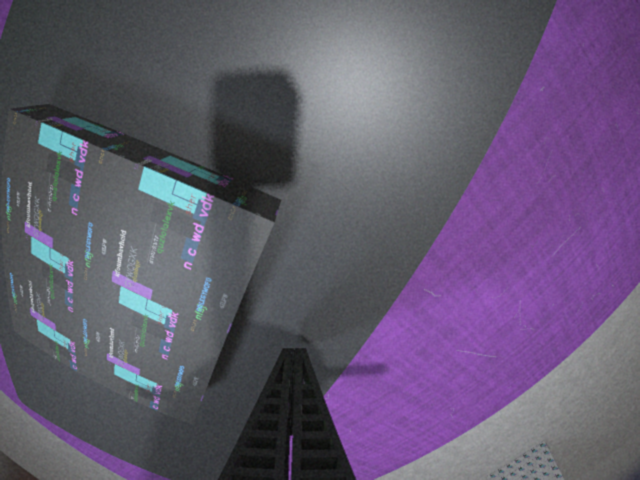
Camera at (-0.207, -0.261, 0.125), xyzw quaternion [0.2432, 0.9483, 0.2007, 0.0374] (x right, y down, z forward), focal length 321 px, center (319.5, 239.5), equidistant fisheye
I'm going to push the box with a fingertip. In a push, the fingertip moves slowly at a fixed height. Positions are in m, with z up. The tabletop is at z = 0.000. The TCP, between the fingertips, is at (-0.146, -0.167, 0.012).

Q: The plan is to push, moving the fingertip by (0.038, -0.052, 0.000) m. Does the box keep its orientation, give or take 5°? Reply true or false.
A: true

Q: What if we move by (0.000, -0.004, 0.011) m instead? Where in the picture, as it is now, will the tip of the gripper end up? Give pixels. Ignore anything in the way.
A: (289, 369)

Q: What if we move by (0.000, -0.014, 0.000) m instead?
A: (279, 339)

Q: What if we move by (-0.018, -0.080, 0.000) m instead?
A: (229, 200)

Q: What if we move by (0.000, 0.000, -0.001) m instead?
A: (294, 356)
